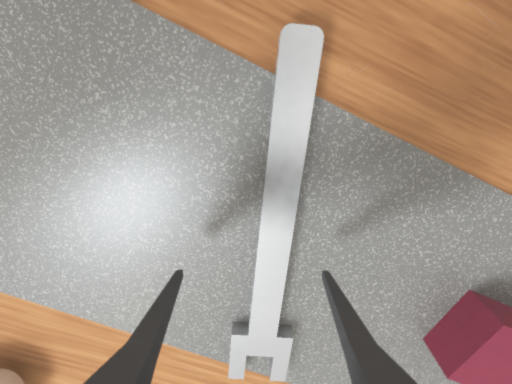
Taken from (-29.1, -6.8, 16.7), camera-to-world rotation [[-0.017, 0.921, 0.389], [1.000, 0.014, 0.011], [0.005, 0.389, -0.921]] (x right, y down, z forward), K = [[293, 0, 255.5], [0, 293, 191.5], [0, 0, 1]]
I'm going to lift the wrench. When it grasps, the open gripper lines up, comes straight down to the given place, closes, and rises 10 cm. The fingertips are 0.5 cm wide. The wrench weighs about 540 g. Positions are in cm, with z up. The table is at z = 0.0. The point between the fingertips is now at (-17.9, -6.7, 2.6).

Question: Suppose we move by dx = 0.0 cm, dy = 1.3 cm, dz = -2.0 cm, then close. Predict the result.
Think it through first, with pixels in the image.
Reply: Open fingertips: (209, 253) and (334, 254)
Their height above the table: 0.6 cm
Way in: clear.
The fingers overlap it by 0.6 cm from their tips.
Width at the pads: 2.0 cm
Once gripped, the pads press on it about 5° from head-on.
Weight: about 540 g
Center of mass: (271, 257), 0.3 cm horizontally from the middle of where it's gripped
The pads can hold that.
Answer: It's held firmly, and lifts cleanly.
